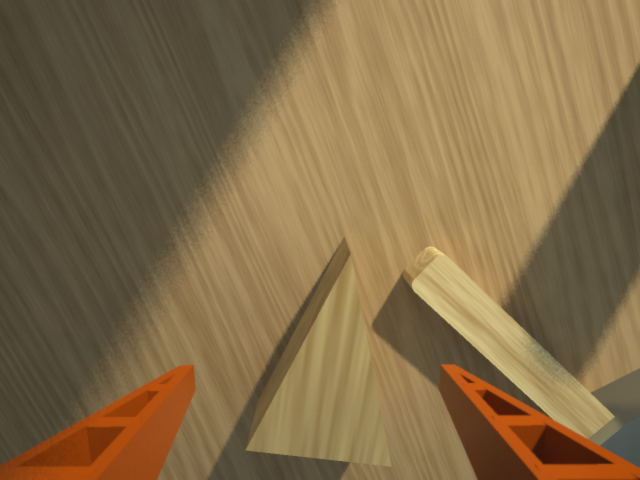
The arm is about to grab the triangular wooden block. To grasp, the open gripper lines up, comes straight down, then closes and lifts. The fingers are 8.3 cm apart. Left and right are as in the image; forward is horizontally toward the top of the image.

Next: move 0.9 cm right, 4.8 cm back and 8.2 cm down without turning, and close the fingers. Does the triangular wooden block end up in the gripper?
Yes

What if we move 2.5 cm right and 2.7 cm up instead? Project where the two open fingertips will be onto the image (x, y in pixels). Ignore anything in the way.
(254, 433) and (562, 432)

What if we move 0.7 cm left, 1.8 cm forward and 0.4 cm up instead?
(165, 332) and (426, 331)

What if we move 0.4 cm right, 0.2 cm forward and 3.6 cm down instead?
(230, 327) and (422, 327)
